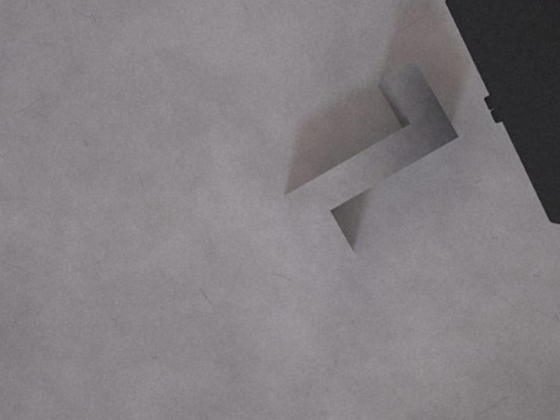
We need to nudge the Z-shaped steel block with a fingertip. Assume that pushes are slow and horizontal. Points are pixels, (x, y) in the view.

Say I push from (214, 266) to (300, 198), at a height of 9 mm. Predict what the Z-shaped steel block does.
It slides along with almost no turn.
